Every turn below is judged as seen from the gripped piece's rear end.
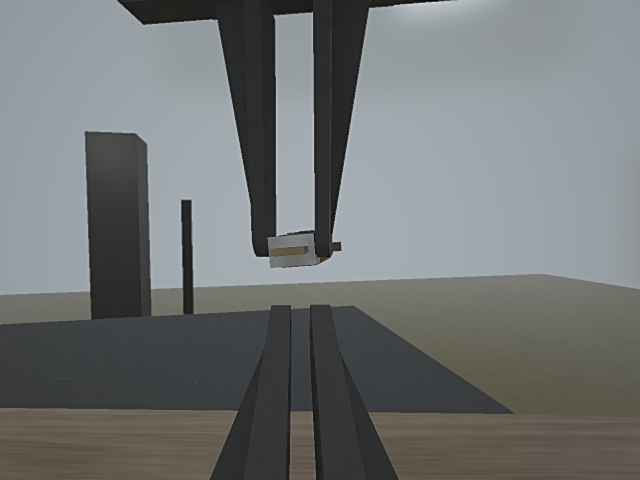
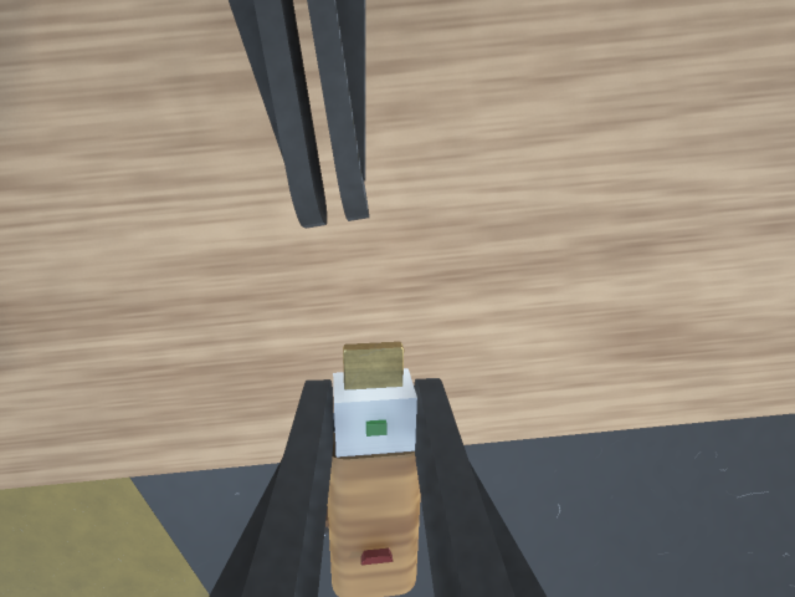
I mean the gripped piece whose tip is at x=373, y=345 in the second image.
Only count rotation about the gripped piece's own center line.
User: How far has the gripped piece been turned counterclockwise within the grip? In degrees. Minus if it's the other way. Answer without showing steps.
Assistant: -5
